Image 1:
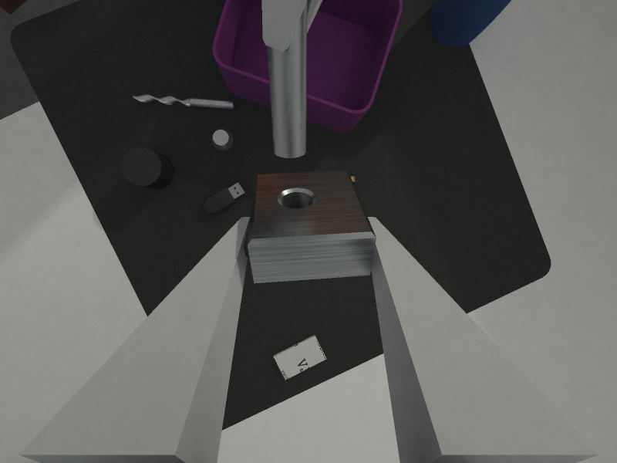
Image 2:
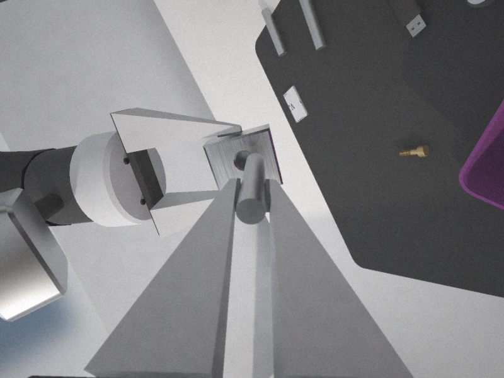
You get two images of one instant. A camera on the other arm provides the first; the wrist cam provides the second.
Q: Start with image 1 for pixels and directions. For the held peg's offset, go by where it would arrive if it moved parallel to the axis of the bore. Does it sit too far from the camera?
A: Yes.
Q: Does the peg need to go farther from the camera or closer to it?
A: Closer to the camera, by 8.8 mm.
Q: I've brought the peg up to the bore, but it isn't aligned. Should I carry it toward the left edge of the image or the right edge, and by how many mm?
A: The right edge, 1.8 mm
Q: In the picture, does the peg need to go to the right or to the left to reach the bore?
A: It needs to go to the right.
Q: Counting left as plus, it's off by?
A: 1.8 mm
